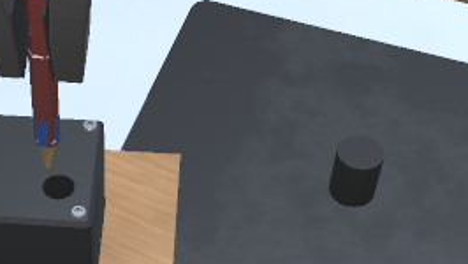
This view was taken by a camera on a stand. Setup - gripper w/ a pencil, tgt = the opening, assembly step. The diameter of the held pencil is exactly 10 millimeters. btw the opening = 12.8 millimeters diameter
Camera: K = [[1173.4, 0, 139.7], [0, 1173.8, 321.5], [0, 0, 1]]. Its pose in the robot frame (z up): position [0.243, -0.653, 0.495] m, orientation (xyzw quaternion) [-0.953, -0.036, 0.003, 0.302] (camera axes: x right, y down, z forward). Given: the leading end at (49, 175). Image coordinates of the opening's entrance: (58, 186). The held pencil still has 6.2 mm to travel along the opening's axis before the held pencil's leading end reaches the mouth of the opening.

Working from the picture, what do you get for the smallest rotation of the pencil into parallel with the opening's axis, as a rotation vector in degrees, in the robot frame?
[5, 1, 0]
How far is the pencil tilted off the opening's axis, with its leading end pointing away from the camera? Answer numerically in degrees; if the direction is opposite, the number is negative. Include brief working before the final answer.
Leading end at (49, 175)
50 mm back along its center line: (43, 70)
If it were straight, that would be at (42, 78)
The difference has a component of 9.4 px further from the camera
At about 1.97 px/mm, that's 9.4 / 1.97 = 4.8 mm
Its upper end leans asin(4.8 / 50) = 6° that way, so its leading end points nearer to the camera
=> -6
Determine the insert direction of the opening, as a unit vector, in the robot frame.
[0.00, 0.00, -1.00]
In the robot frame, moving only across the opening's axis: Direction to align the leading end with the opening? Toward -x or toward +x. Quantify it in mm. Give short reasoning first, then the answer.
Move to the right ≈ 3.2 mm, along [0.99, 0.16, 0.00]
Move further from the camera ≈ -0.8 mm, along [-0.16, 0.99, 0.00]
x: 3.2 × 0.99 + -0.8 × -0.16 = 3.3 mm
=> +x, 3.3 mm
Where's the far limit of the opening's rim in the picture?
(57, 174)
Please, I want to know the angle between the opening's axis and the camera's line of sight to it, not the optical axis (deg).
42 deg
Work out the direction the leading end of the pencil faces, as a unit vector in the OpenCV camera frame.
[-0.01, 0.65, 0.76]
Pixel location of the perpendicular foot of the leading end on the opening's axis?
(57, 176)
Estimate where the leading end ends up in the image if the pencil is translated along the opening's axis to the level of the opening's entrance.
(50, 185)
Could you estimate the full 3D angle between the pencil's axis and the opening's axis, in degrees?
5 deg
